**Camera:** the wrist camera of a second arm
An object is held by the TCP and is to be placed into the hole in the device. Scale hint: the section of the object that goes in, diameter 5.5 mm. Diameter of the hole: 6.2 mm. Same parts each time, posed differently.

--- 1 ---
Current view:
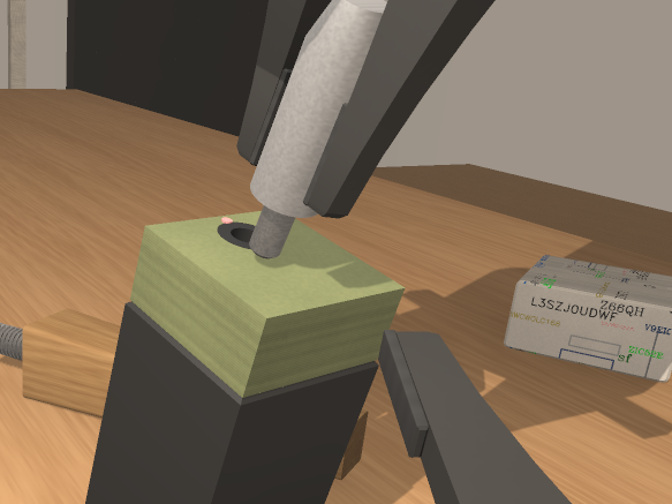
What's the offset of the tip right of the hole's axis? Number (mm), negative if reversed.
3
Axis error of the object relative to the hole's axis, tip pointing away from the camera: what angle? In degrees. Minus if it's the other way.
7.6
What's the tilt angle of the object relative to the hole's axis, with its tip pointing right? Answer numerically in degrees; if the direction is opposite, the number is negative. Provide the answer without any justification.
-5.3
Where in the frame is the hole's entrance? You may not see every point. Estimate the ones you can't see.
(247, 235)
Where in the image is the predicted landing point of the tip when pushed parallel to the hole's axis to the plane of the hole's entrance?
(259, 263)
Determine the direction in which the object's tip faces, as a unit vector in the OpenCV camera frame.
[-0.23, 0.73, 0.65]

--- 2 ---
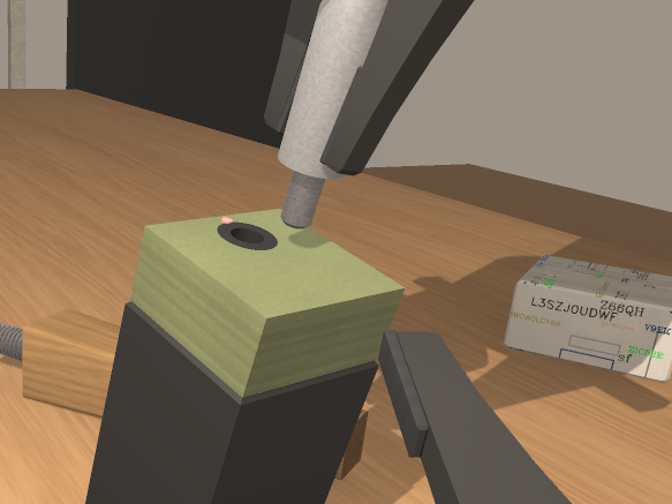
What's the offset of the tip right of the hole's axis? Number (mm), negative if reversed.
7
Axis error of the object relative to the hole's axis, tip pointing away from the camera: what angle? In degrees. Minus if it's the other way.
0.0
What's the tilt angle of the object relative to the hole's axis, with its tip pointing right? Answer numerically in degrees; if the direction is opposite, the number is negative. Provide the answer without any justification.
0.0
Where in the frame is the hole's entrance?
(247, 235)
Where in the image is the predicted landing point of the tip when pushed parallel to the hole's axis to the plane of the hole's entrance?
(287, 247)
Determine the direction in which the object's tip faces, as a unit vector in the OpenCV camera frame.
[-0.17, 0.83, 0.53]

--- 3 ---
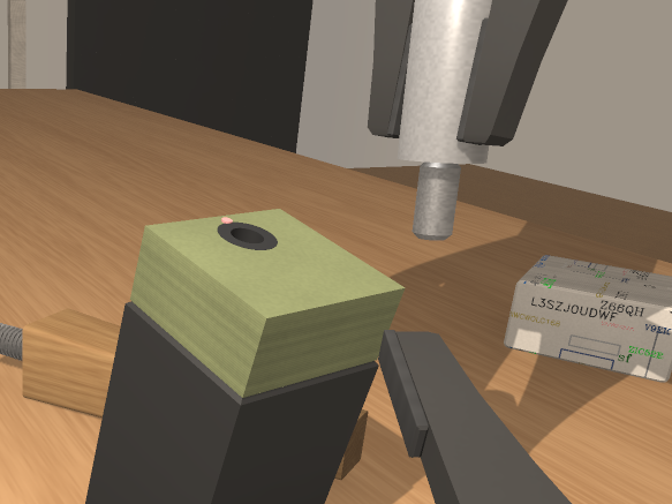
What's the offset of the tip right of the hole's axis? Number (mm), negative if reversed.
28
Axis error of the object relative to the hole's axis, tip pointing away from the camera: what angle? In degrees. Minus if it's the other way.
-13.4
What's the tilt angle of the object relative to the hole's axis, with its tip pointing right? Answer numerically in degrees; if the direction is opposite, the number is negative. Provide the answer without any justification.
12.6
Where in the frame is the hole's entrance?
(247, 235)
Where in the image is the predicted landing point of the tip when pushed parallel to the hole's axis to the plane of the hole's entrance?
(393, 334)
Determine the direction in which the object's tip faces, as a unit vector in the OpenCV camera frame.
[-0.03, 0.96, 0.28]

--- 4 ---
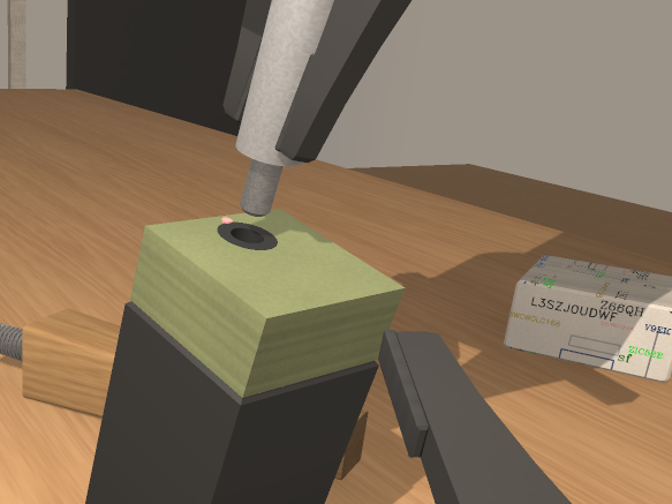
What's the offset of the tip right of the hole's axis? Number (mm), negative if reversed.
0
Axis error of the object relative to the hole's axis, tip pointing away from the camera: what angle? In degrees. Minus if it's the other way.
0.0
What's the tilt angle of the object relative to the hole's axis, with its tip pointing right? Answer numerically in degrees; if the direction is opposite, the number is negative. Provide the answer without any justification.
0.0
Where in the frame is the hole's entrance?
(247, 235)
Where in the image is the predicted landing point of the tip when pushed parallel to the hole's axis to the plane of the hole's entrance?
(247, 235)
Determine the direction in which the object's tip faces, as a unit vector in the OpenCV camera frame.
[-0.17, 0.83, 0.53]

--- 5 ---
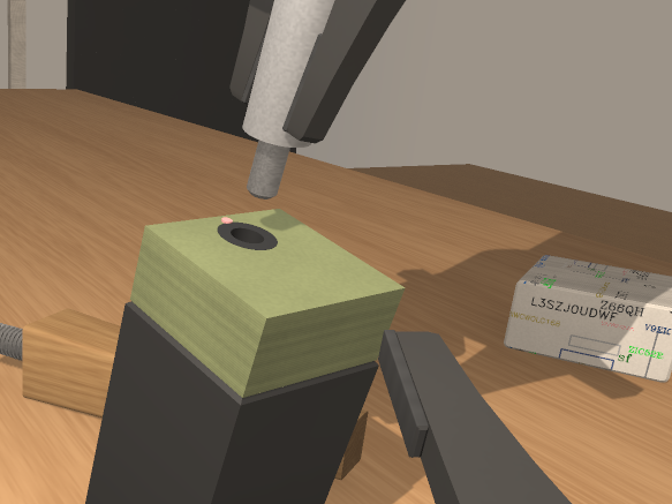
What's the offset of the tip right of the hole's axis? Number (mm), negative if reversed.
0
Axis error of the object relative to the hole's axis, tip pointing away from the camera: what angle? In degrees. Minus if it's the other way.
0.0
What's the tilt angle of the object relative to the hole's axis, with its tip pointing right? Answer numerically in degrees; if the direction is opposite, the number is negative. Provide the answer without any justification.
0.0
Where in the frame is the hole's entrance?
(247, 235)
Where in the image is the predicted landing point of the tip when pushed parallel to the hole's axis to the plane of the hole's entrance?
(250, 233)
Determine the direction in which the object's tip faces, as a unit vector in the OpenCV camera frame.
[-0.17, 0.83, 0.53]

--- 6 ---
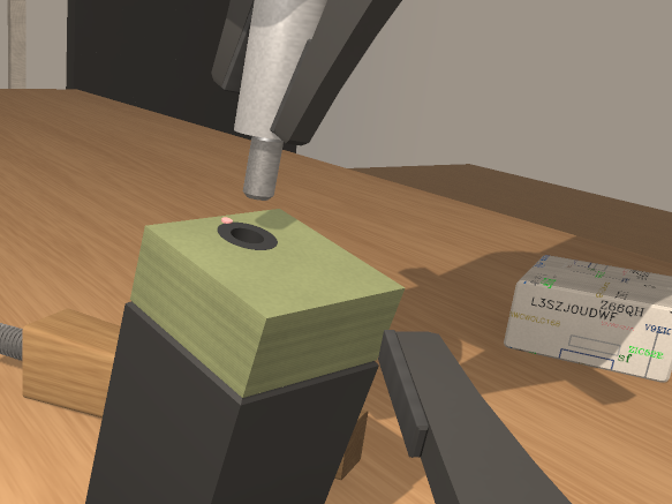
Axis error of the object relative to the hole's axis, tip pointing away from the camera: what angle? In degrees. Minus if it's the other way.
-10.4
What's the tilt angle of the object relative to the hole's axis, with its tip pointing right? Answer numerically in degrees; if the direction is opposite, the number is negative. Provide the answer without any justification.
5.4
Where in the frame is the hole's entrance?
(247, 235)
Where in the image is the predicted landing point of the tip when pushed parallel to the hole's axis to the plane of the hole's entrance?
(248, 232)
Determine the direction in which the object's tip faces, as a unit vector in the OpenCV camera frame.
[-0.12, 0.93, 0.36]

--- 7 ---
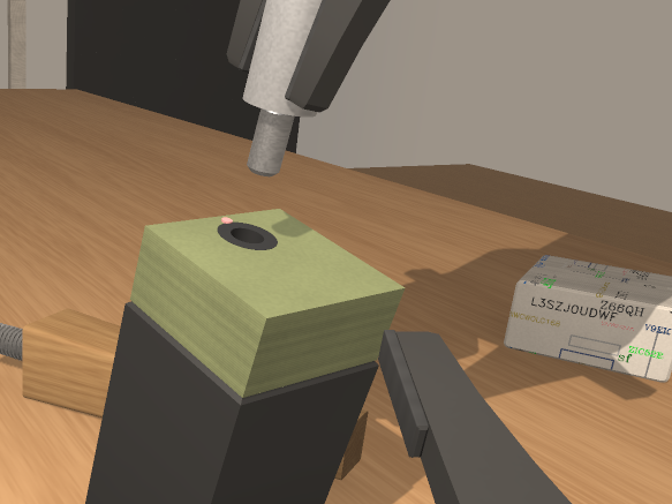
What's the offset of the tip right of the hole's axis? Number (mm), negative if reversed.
0
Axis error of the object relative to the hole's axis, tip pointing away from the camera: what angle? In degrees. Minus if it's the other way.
-4.8
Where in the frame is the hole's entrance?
(247, 235)
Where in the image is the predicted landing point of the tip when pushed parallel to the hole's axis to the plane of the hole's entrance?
(241, 248)
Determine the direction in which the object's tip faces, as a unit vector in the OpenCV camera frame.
[-0.19, 0.87, 0.46]

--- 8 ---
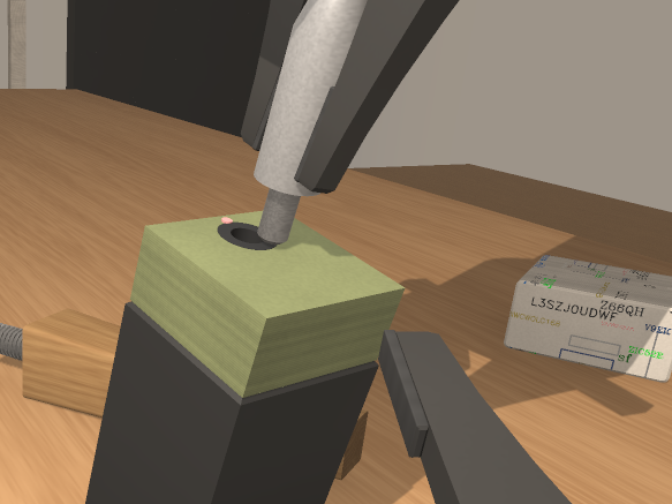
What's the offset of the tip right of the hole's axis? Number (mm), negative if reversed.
4
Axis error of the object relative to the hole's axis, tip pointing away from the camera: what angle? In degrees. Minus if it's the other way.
0.0
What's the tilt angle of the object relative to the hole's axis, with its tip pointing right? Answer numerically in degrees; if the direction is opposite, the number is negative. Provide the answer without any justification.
0.0
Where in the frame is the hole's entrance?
(247, 235)
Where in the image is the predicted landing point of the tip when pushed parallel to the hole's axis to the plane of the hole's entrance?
(269, 244)
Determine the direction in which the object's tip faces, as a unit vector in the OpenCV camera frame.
[-0.17, 0.83, 0.53]
